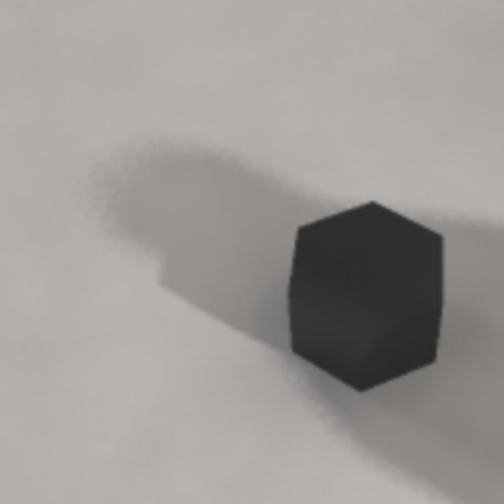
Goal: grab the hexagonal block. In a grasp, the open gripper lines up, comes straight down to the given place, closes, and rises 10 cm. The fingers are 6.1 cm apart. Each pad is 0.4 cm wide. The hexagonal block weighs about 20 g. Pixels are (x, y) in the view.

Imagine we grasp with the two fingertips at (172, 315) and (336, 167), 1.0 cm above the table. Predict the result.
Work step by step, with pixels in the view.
Way in: clear.
Between the pads: nothing. They close 1.1 cm to the side of it.
Answer: The fingers miss it, and close on air.
